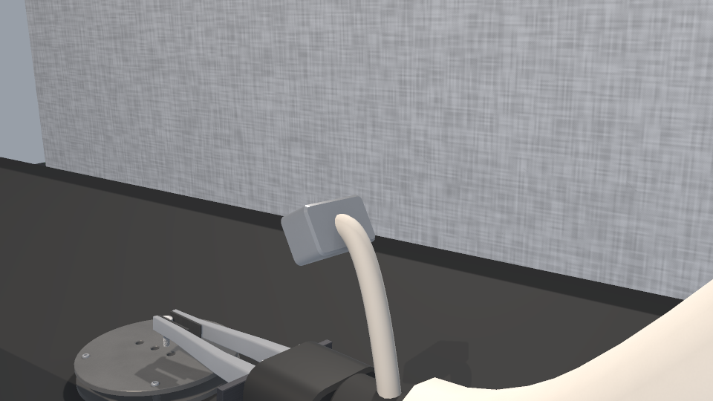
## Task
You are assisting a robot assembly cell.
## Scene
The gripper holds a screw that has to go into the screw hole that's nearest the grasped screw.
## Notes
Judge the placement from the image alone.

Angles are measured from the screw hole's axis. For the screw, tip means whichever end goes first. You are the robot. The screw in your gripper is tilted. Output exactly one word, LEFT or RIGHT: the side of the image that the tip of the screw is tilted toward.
LEFT
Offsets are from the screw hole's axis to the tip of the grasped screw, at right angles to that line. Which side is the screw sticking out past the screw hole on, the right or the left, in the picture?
left
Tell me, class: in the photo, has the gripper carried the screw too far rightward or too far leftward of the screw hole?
It has carried it too far leftward.
